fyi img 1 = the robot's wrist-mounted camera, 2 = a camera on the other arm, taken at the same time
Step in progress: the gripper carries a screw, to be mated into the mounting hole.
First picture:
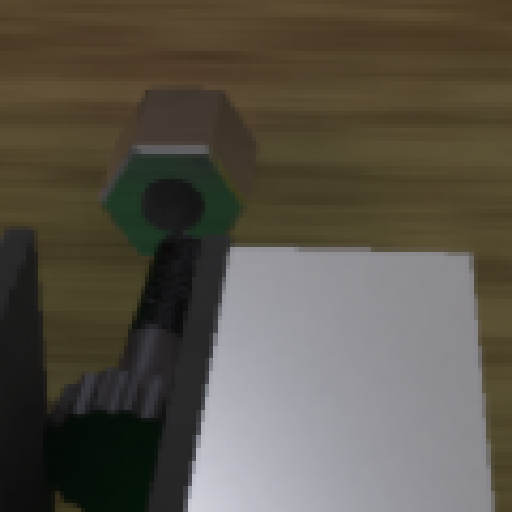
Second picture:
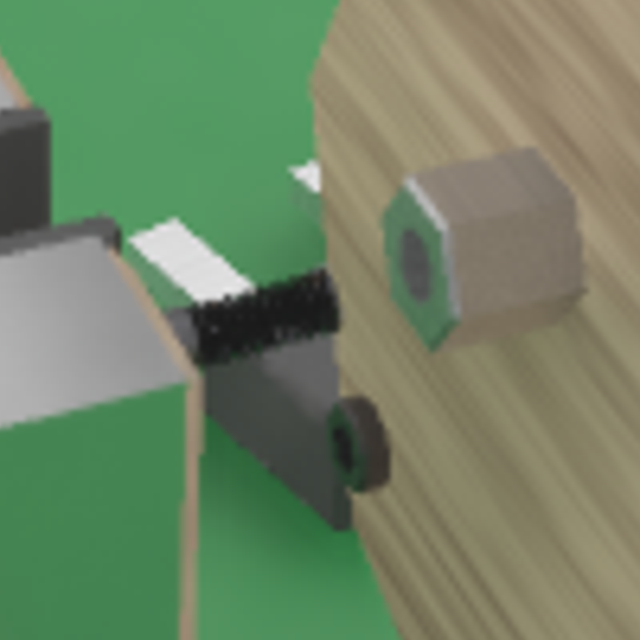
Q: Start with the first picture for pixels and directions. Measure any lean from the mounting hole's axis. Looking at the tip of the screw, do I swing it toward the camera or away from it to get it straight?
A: Away
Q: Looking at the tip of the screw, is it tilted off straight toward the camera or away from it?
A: Toward
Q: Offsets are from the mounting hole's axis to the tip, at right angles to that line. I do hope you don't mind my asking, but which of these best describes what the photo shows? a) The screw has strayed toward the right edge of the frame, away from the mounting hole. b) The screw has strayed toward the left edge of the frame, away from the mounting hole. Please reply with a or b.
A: a
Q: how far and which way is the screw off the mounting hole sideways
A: 1.5 mm right
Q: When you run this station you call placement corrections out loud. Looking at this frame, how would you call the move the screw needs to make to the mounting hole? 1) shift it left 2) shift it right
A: 1
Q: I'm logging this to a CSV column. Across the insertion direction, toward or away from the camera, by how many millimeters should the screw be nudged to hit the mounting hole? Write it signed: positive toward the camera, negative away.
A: -0.6
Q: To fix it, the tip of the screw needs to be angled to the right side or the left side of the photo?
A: It needs to be angled to the left side.
